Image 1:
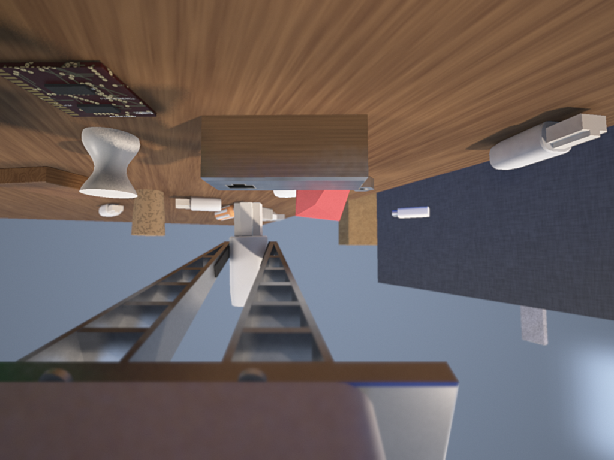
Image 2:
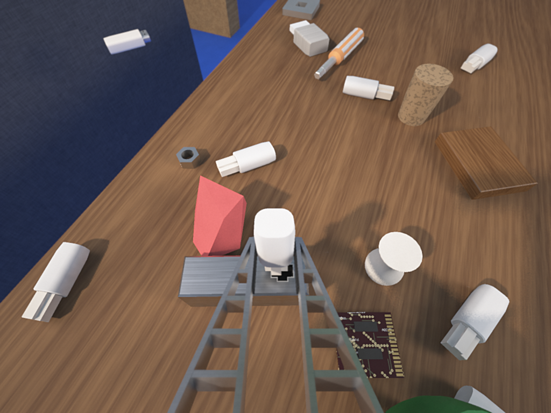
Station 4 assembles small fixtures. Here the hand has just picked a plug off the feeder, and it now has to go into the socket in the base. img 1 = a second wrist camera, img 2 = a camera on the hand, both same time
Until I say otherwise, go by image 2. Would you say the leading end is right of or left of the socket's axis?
left

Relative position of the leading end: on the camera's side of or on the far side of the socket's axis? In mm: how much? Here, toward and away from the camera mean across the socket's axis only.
0.5 mm to the far side

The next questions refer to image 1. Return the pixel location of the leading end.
(248, 203)

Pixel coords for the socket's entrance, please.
(241, 186)

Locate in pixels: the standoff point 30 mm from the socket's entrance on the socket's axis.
(240, 252)

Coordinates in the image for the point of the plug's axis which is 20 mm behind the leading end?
(249, 247)

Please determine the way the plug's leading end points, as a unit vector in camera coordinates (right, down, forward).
[-0.02, -1.00, 0.03]

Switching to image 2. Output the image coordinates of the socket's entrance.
(282, 270)

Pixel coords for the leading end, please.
(276, 265)

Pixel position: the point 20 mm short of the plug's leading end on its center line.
(275, 249)

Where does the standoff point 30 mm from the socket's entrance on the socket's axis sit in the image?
(283, 250)

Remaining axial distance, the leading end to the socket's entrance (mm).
7.6 mm

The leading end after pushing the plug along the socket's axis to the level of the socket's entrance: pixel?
(276, 269)

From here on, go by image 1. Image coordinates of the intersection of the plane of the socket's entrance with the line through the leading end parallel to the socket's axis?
(248, 187)
